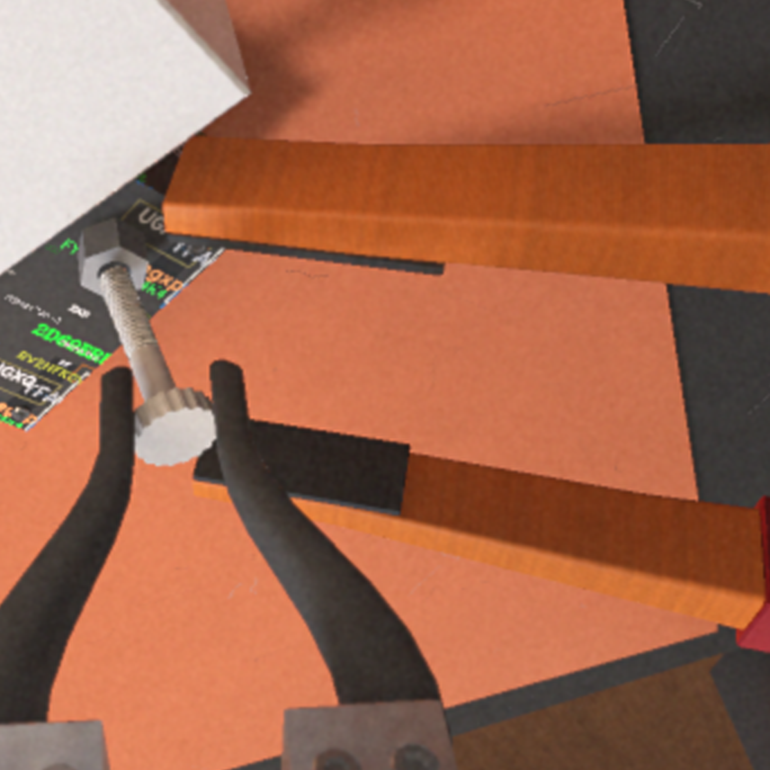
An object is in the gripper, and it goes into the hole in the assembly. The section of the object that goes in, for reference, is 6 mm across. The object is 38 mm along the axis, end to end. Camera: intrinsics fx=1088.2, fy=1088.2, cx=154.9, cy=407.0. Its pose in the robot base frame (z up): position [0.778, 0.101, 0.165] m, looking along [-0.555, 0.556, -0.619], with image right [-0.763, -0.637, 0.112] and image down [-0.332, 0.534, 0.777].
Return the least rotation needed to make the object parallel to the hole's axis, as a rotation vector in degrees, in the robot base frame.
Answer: [-7, 8, 0]
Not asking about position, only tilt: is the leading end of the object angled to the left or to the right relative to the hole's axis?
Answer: left
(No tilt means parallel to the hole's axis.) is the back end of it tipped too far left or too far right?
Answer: right
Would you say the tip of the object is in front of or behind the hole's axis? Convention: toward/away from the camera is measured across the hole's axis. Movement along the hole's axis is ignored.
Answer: in front
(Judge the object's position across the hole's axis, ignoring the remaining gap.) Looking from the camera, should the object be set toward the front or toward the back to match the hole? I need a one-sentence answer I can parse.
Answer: It should be set toward the back.
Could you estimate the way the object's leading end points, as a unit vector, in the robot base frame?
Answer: [0.13, 0.13, -0.98]
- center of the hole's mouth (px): (114, 273)
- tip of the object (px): (114, 278)
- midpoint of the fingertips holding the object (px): (171, 372)
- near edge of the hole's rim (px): (112, 261)
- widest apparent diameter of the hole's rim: 34 px
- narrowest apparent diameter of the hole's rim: 25 px
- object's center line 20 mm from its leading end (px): (145, 357)
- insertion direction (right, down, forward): [-0.11, -0.78, 0.62]
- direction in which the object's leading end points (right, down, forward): [-0.29, -0.74, 0.61]
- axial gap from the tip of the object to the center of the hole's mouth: 3.2 mm
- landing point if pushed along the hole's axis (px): (112, 266)
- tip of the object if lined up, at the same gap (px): (115, 285)
